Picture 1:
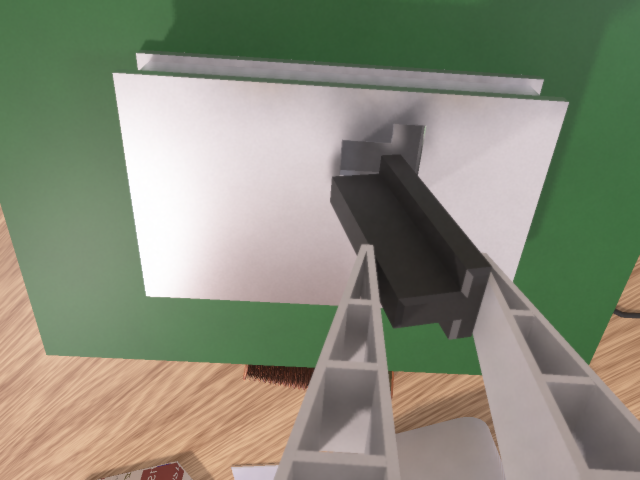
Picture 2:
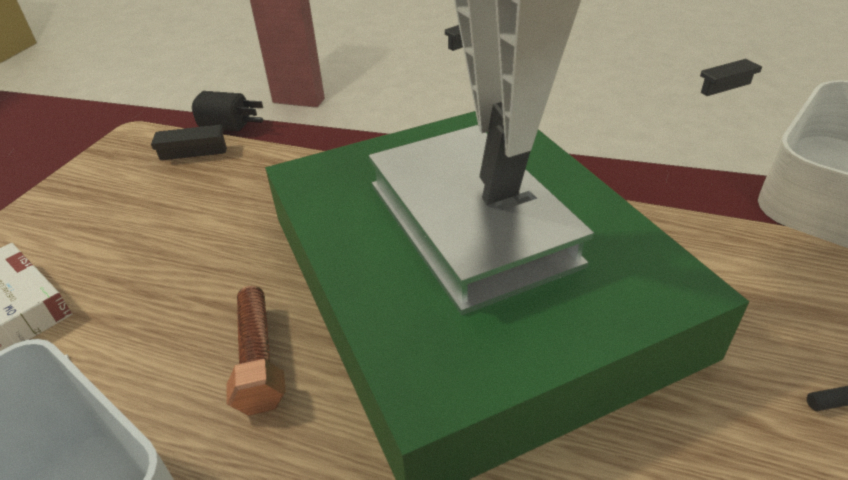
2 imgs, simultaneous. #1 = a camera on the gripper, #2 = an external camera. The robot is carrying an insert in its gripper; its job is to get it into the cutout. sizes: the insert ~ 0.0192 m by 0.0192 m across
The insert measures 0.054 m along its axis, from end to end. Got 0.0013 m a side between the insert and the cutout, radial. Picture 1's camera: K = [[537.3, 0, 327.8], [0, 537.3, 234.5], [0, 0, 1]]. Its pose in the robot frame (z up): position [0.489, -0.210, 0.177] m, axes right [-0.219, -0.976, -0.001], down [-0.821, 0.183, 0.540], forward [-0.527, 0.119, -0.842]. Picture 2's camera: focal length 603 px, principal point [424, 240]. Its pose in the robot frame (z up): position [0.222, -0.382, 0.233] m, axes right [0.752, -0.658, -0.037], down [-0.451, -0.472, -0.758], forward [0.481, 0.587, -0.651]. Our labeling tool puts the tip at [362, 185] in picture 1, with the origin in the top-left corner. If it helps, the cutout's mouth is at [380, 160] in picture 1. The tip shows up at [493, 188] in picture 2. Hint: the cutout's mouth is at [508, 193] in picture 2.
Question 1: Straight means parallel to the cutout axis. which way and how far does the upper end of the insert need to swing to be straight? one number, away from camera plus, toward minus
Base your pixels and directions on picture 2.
+13°

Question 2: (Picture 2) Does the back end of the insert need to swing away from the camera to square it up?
Yes

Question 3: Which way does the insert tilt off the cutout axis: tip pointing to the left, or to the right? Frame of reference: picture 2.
left
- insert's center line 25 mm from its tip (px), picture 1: [393, 233]
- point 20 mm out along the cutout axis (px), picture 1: [386, 194]
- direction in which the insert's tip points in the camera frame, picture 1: [-0.25, -0.55, 0.80]
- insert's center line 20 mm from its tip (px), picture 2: [499, 163]
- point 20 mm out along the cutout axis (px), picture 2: [510, 161]
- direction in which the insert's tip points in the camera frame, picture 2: [-0.05, 0.58, 0.81]
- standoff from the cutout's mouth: 2.5 mm
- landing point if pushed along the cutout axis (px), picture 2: [493, 192]
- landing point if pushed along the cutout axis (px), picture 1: [362, 181]

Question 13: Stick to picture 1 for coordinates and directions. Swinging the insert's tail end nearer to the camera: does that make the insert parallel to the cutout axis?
yes

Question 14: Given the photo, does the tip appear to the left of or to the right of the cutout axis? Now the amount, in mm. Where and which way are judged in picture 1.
left, 5.9 mm

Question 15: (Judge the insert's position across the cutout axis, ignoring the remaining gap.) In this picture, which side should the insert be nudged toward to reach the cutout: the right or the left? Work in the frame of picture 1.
It should be nudged toward the right.
